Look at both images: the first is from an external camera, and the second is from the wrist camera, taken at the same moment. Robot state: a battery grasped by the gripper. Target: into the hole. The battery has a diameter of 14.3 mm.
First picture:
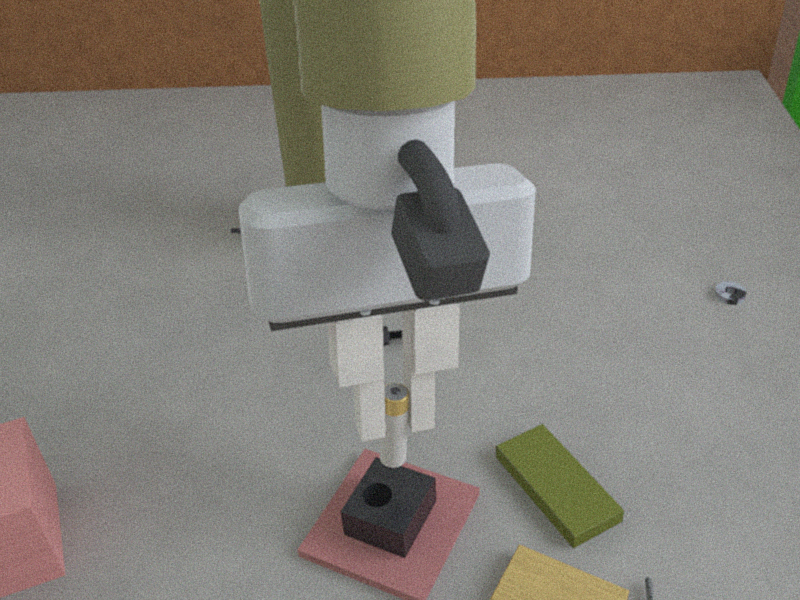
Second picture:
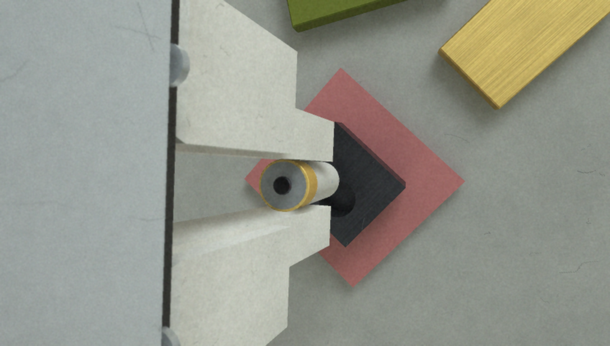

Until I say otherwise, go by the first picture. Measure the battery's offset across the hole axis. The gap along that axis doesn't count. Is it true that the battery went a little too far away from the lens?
Yes

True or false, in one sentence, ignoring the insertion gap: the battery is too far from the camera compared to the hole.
True, it is too far from the camera.

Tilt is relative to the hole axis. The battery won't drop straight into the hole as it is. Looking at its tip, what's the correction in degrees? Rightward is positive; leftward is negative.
+4.6°

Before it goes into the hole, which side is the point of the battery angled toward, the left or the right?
It's angled toward the left.

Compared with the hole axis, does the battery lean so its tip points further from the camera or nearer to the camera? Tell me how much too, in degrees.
Nearer, 1.1°
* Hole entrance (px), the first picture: [377, 495]
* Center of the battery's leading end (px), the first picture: [393, 458]
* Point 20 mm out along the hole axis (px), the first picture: [374, 471]
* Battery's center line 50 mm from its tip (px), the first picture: [395, 391]
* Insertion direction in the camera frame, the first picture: [0.05, 0.78, 0.62]
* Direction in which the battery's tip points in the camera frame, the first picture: [-0.03, 0.80, 0.60]
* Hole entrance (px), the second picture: [336, 198]
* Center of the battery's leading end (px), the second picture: [321, 180]
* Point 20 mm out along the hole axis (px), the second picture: [328, 206]
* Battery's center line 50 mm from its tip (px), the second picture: [283, 185]
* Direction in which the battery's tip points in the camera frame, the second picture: [0.25, -0.01, 0.97]
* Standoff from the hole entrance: 24.8 mm
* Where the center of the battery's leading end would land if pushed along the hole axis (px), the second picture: [332, 174]
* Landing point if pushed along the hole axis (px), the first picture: [395, 486]
